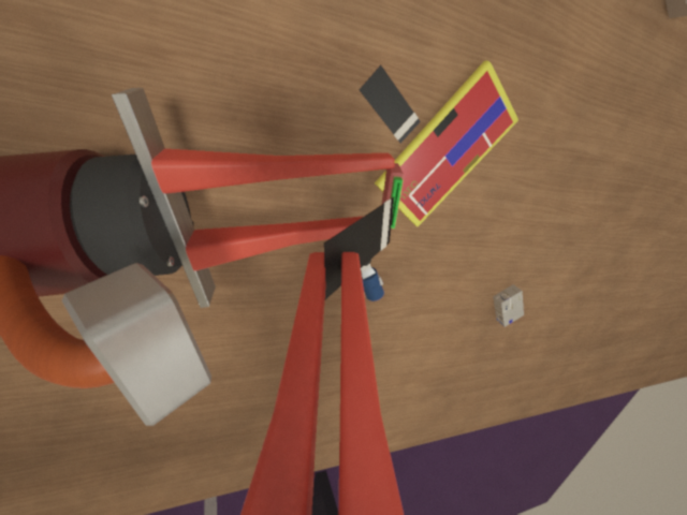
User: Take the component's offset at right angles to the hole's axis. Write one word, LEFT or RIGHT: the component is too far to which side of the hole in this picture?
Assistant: LEFT
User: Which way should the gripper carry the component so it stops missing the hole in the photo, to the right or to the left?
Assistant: It should carry it to the right.
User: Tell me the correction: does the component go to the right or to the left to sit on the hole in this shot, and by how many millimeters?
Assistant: To the right, 3.7 millimeters
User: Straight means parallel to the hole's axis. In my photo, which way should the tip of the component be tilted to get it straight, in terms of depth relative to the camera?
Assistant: Toward the camera
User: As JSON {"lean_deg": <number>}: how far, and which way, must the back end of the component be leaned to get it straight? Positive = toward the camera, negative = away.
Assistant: {"lean_deg": -16}
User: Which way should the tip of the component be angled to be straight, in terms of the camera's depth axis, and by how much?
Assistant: Toward the camera, 16°
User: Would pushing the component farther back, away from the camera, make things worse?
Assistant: No
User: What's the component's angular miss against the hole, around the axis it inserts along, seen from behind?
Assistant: 4 degrees counterclockwise
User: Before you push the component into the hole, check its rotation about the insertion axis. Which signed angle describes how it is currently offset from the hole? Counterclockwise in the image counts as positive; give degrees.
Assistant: +4°
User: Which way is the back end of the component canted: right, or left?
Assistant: It's canted left.
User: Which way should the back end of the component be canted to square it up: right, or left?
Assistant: It should be canted right.
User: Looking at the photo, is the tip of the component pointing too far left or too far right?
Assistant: It's pointing too far right.
